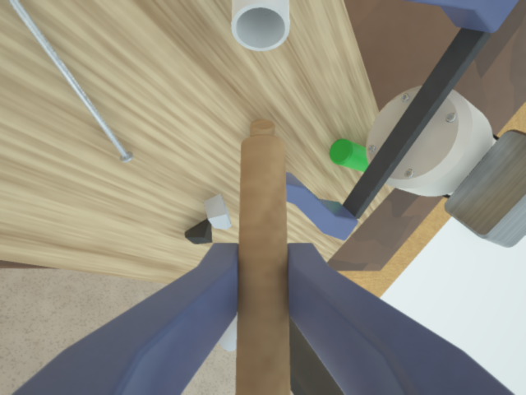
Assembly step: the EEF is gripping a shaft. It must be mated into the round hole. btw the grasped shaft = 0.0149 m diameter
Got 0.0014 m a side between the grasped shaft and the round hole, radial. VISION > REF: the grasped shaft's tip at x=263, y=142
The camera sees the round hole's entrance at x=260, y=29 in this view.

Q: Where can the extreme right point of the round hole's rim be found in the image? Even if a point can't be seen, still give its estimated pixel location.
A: x=285, y=29
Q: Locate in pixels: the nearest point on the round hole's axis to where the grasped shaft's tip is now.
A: x=260, y=136
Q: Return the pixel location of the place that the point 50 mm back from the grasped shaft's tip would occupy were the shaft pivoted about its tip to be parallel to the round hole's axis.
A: x=262, y=299
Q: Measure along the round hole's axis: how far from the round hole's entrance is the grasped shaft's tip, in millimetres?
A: 42.2 mm
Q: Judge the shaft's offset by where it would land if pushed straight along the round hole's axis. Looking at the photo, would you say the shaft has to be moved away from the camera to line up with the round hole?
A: No
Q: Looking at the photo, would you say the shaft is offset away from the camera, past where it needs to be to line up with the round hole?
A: Yes
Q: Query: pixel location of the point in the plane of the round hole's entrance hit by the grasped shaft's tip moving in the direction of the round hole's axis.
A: x=263, y=39
